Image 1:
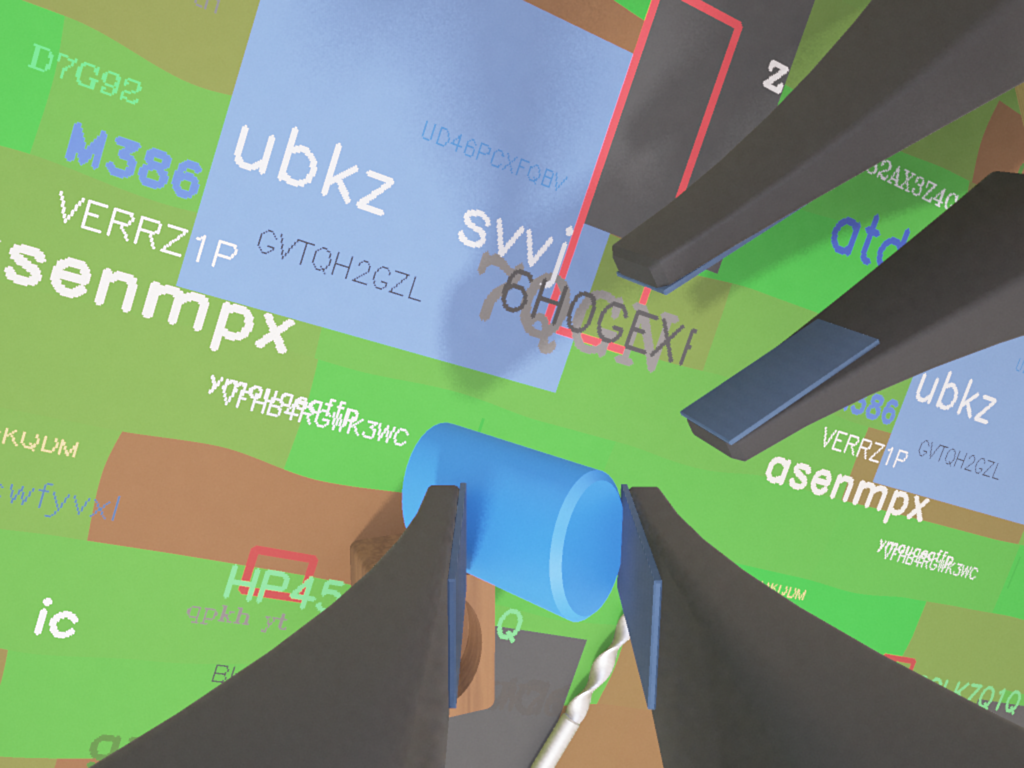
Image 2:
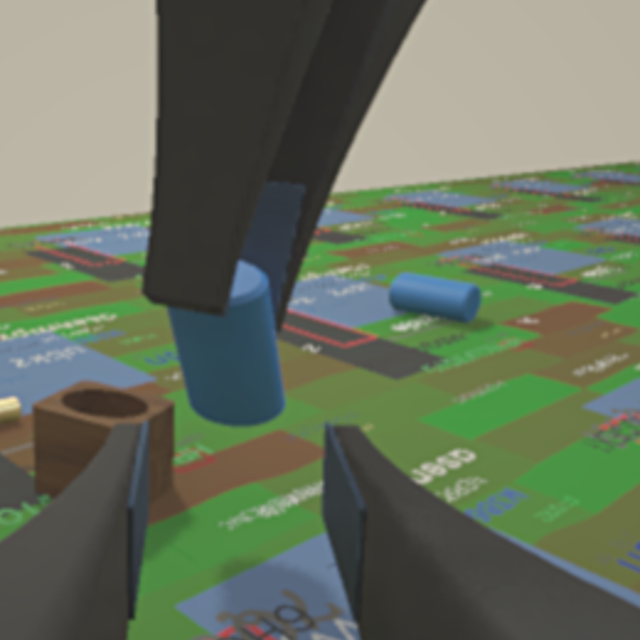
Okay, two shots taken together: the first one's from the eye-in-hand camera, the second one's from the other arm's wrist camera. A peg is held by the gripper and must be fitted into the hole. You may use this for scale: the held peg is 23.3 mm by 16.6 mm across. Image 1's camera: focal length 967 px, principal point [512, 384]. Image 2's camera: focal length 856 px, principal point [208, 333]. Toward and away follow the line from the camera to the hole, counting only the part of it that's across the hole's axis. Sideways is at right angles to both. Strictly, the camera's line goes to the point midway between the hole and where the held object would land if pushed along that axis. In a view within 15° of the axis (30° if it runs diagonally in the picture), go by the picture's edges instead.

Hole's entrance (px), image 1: [439, 650]
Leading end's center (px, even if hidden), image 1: [435, 487]
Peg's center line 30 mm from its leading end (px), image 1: [569, 539]
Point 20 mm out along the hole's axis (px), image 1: [478, 708]
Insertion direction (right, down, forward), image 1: [-0.39, -0.23, 0.89]
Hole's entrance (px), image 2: [104, 403]
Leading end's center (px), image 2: [236, 404]
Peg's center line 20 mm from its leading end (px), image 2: [223, 334]
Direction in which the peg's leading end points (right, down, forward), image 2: [0.16, 0.79, 0.59]
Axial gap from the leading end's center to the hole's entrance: 6.5 mm
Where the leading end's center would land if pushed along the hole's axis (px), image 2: [235, 430]
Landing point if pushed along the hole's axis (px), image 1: [424, 475]

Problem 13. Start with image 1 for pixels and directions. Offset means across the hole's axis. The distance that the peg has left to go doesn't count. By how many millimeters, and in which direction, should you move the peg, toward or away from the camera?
30.3 mm away from the camera

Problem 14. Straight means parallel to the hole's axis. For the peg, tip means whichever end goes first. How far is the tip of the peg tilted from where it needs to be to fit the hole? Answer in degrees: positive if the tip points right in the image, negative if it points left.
-18.5°

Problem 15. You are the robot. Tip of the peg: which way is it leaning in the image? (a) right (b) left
b

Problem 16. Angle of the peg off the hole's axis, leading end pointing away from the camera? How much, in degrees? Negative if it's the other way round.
-13.3

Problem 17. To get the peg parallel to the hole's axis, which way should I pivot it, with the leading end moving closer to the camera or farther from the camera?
Farther

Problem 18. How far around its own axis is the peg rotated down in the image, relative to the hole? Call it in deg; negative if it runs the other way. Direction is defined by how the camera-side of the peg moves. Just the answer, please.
0.0

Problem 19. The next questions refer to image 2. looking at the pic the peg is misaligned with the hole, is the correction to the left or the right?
to the left

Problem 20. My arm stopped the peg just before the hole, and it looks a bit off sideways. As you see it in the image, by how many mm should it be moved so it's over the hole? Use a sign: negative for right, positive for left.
+31.1 mm
